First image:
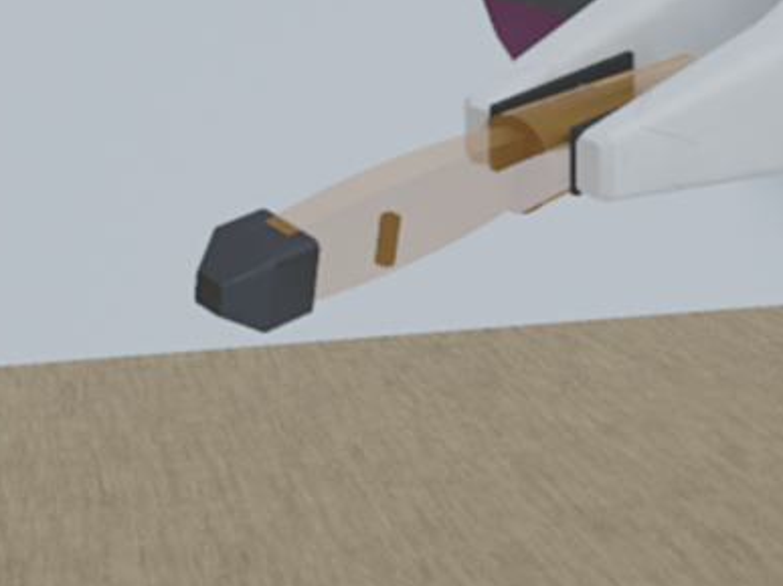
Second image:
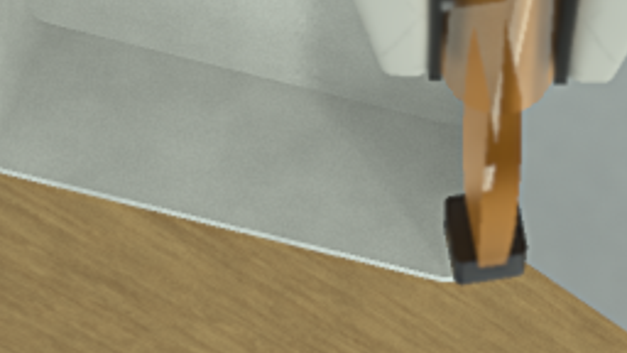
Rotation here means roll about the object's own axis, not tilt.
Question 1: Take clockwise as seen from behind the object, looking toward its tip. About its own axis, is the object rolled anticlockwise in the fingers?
Yes
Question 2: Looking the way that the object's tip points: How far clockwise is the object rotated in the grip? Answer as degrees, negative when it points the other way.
-11.3
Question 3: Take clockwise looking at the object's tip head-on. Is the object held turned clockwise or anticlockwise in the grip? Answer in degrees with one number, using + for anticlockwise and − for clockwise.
-11.3
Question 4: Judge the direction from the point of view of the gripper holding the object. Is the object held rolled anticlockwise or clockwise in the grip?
Anticlockwise
